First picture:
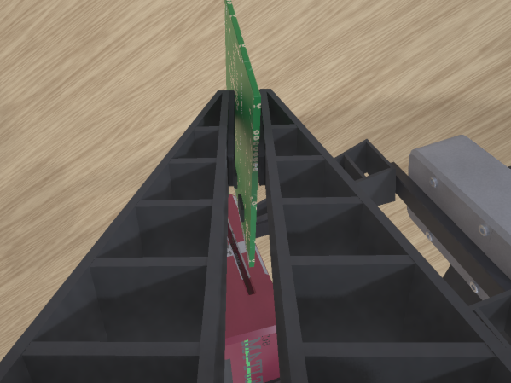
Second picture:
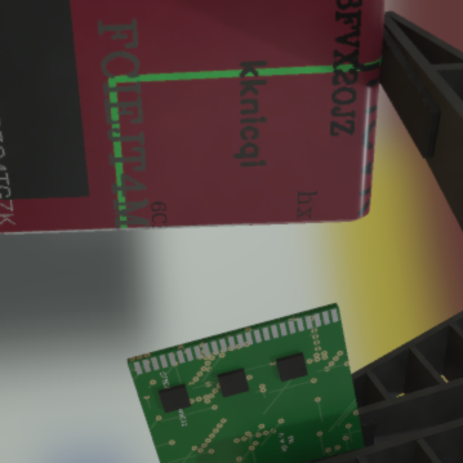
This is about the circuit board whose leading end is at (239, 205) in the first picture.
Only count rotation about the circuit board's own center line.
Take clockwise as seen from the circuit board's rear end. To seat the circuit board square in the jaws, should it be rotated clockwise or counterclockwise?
Clockwise
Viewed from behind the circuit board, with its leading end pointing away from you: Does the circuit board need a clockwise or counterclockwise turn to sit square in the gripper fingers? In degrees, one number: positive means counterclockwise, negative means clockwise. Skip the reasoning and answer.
-8
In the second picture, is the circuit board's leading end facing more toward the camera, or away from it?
Toward
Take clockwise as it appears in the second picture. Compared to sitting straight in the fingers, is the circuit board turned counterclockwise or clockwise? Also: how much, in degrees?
Clockwise, 8 degrees
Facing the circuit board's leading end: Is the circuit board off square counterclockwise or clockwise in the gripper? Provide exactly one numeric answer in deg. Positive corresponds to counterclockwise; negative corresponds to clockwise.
-8
